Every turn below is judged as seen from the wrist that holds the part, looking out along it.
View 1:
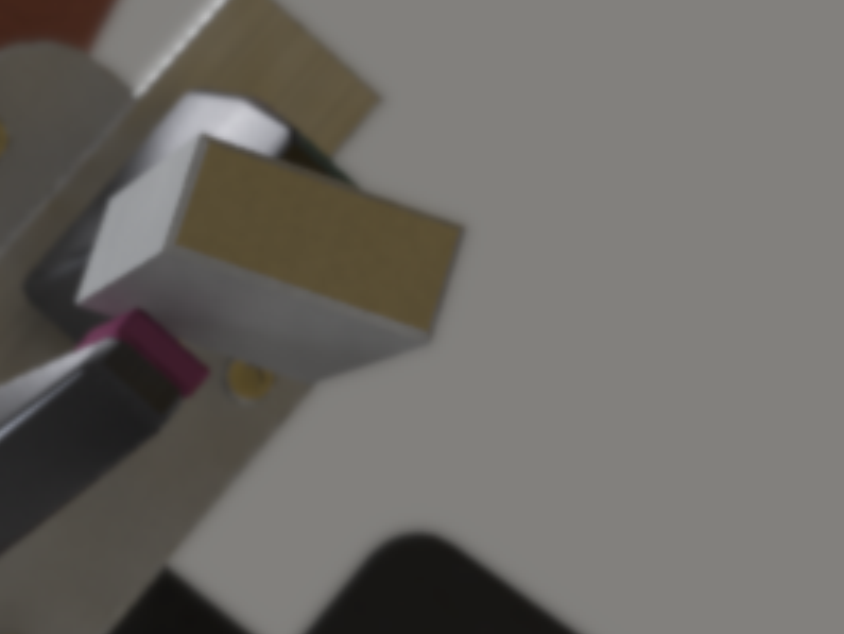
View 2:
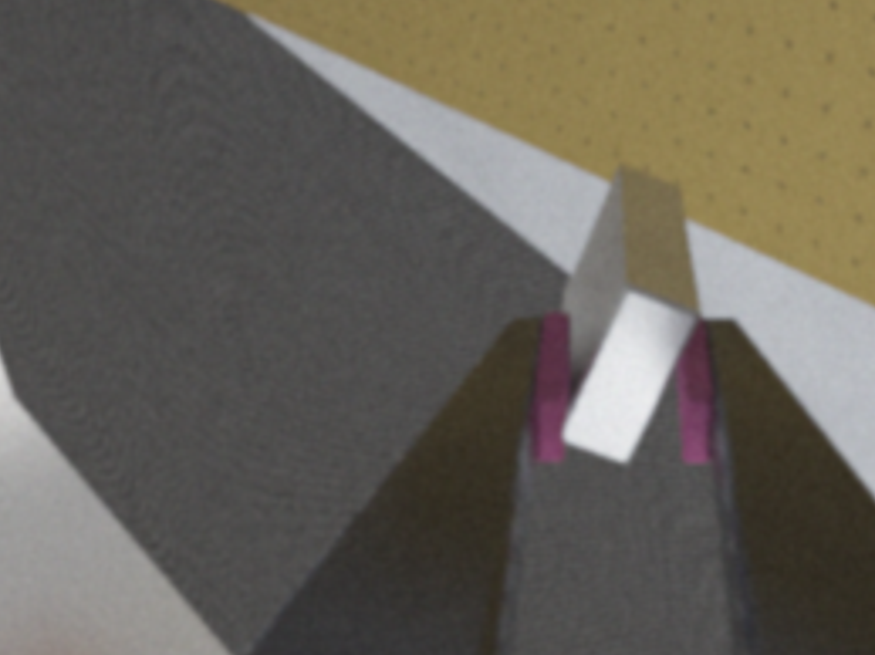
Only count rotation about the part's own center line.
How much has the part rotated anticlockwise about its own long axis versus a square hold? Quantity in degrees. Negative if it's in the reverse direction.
-23
